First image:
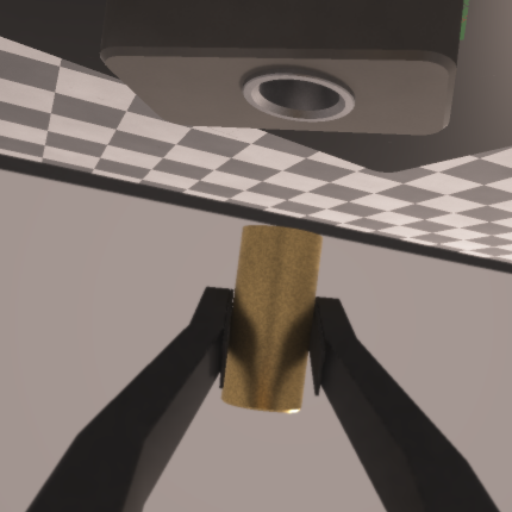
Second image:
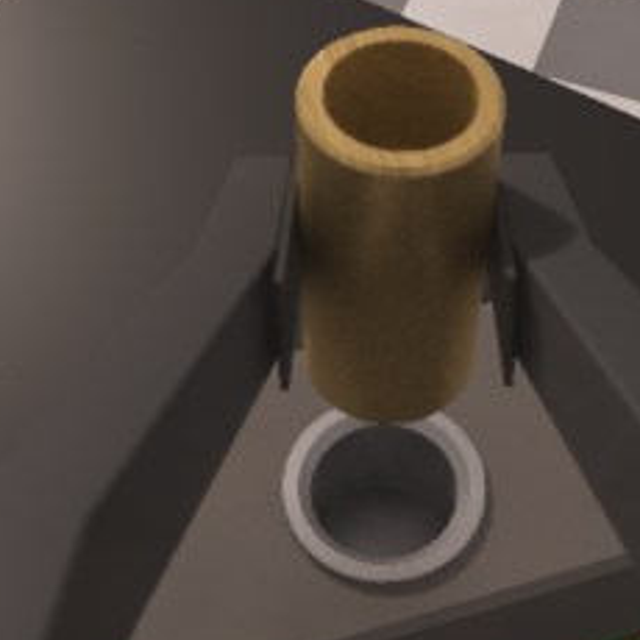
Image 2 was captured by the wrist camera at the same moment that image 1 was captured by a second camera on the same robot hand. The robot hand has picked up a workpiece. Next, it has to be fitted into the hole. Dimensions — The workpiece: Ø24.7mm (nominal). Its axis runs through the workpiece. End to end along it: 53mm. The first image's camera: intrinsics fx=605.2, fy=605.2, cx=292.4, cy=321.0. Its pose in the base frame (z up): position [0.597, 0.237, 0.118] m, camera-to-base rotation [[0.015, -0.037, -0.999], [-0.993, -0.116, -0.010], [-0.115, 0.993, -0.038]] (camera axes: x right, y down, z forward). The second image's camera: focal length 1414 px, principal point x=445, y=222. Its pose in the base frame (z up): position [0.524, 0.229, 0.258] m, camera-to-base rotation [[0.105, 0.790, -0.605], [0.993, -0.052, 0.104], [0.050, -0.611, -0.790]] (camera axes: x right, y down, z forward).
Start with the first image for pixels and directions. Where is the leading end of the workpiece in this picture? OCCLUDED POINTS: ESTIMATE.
x=282, y=233
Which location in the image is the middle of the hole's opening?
x=298, y=100
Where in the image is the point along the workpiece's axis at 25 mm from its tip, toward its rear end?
x=272, y=314
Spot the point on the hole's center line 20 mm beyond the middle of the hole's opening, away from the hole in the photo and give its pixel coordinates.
x=290, y=164
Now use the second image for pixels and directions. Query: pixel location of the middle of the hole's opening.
x=384, y=484
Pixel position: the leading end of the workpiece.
x=389, y=351
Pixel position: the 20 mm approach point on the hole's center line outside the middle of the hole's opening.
x=386, y=424
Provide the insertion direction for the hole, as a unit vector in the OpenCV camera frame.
[-0.05, 0.61, 0.79]
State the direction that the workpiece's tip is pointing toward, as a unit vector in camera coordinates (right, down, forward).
[-0.06, 0.64, 0.77]
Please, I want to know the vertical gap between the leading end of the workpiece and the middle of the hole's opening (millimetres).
41.2
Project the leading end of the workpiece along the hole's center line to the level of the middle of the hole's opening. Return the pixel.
x=384, y=483
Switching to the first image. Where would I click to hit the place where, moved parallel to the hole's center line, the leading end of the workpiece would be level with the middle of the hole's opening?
x=298, y=100
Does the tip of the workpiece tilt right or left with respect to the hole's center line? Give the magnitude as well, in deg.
1 degree right
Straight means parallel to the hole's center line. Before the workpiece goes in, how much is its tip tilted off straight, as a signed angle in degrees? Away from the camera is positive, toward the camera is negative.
-2°
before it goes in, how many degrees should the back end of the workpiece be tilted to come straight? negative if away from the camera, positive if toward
+2°
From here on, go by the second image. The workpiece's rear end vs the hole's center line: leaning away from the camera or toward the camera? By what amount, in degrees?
2 degrees away
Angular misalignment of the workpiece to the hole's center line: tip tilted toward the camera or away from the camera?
toward
